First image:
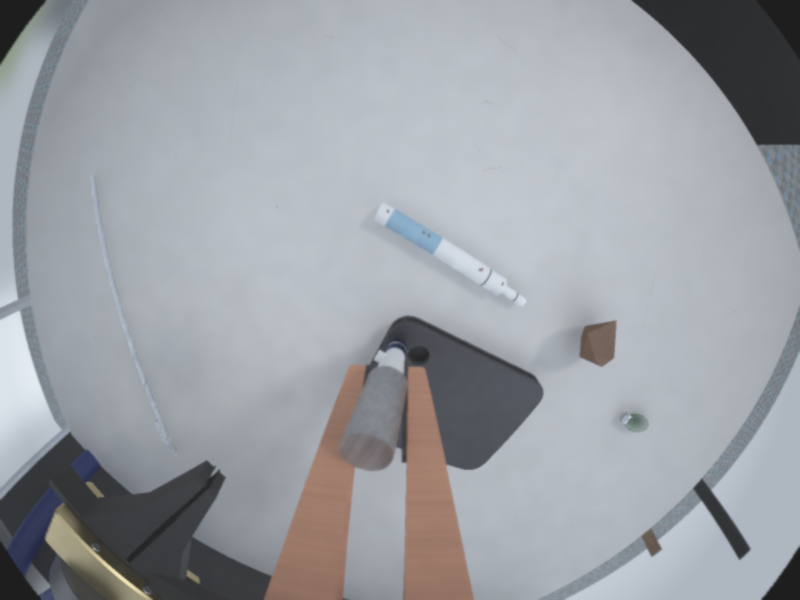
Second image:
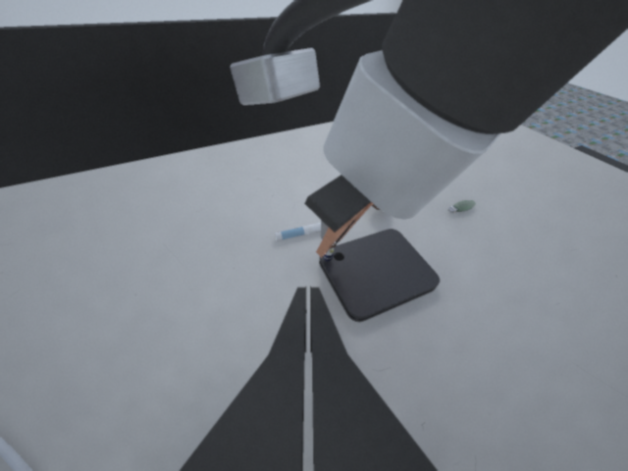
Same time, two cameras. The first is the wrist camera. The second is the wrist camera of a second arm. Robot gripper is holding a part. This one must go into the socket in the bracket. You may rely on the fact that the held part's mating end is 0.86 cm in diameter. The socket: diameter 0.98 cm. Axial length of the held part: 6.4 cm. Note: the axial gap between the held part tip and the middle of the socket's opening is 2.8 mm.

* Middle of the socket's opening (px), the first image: (418, 355)
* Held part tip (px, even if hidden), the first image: (397, 346)
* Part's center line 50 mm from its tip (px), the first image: (375, 420)
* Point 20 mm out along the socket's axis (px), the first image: (418, 379)
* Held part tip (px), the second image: (327, 257)
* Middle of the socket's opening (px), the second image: (338, 256)
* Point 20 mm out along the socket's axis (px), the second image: (341, 242)
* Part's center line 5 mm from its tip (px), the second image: (328, 254)
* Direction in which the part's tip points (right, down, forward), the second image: [0.00, 0.64, 0.77]
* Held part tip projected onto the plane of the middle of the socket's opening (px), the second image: (327, 259)
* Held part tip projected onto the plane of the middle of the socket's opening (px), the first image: (398, 344)
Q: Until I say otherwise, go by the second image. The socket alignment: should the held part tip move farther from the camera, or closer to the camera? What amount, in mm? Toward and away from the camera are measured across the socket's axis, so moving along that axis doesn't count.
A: Farther, 5.4 mm
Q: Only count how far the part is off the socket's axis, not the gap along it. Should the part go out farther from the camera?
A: Yes
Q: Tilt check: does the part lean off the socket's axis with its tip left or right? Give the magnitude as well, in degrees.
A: Right, 2°
